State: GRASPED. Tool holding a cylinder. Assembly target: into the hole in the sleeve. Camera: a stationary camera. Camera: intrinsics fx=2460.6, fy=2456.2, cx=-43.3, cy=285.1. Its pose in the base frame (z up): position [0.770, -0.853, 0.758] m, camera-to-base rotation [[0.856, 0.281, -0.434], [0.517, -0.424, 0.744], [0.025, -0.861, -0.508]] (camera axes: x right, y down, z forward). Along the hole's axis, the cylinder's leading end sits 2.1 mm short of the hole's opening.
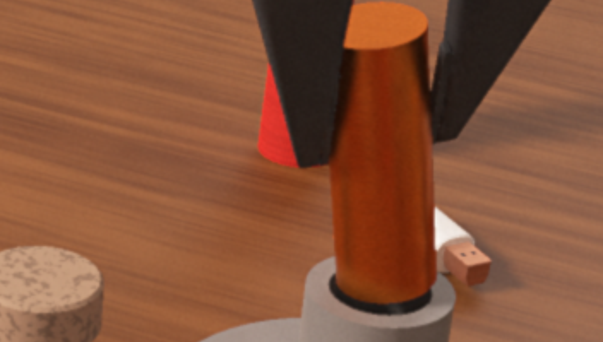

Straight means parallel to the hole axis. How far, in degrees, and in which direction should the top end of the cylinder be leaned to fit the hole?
9° to the right
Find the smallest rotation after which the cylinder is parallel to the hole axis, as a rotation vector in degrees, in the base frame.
[-5, 7, 0]
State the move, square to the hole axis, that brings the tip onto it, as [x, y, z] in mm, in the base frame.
[-0.1, -3.2, 0.0]
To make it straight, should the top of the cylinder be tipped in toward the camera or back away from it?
It should be tipped 3 degrees back away from the camera.
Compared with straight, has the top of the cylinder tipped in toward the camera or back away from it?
It has tipped 3 degrees in toward the camera.
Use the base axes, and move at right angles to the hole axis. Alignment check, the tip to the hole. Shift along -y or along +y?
-y
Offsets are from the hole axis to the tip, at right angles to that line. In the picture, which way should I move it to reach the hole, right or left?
left
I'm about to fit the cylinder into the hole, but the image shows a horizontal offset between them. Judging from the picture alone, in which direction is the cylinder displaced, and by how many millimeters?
Right, 1.1 mm.
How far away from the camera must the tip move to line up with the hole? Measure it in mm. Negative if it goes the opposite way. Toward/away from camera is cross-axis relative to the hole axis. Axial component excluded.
-3.0
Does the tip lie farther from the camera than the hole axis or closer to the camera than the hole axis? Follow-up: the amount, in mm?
Farther, 3.0 mm
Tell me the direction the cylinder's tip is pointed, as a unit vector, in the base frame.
[0.13, 0.09, -0.99]
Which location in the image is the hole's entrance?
[380, 289]
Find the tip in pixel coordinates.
[386, 276]
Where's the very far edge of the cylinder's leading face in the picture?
[389, 250]
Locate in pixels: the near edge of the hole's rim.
[376, 315]
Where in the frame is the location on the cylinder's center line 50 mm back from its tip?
[377, 101]
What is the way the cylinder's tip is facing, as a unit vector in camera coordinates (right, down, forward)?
[0.13, 0.85, 0.51]
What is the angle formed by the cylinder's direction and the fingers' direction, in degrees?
27°
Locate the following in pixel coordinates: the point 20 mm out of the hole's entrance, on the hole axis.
[389, 219]
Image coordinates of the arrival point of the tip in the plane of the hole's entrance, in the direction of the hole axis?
[385, 283]
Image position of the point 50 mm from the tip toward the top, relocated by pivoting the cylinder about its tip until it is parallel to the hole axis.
[410, 98]
